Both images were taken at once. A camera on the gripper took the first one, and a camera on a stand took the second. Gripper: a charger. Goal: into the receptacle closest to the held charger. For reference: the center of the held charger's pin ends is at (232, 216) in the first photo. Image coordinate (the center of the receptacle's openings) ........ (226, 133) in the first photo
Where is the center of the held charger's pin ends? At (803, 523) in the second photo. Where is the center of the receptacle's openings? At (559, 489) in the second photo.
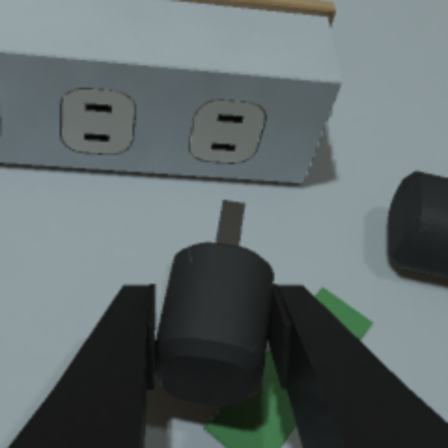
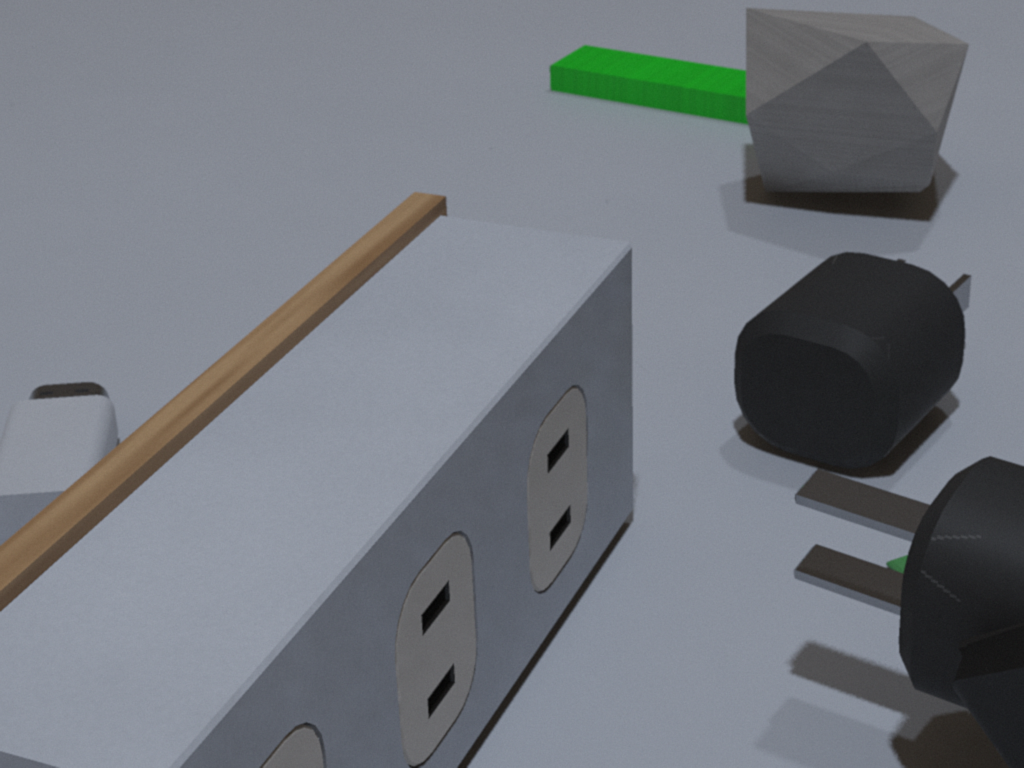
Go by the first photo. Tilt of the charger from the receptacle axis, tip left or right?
Right
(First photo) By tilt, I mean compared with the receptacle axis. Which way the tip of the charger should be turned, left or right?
It should be turned to the left.
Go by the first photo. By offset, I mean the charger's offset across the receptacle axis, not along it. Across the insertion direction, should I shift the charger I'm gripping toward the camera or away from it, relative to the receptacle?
I should shift it away from the camera.
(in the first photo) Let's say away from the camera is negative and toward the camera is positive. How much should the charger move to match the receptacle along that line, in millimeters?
-3.1 mm
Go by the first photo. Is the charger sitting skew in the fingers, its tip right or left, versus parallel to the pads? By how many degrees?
Right, 10 degrees
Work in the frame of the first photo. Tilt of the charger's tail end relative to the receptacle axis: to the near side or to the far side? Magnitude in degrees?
Near side, 1 degree
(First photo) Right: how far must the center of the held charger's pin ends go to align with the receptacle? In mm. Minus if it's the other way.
0.5
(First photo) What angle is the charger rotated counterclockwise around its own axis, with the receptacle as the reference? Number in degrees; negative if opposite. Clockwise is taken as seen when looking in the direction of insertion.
6
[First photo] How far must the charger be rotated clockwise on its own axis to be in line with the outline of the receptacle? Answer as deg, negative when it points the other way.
6
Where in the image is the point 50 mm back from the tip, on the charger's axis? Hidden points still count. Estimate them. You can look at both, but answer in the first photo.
(205, 380)
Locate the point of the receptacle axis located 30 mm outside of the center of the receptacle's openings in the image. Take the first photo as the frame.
(233, 207)
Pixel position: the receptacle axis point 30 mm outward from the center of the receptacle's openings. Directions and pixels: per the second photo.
(765, 529)
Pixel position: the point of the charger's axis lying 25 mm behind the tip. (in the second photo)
(982, 583)
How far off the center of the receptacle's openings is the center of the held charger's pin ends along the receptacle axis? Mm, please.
35.6 mm
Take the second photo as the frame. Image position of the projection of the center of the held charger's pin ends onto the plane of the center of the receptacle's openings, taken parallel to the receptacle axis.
(555, 475)
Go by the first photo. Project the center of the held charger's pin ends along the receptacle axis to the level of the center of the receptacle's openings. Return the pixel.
(224, 126)
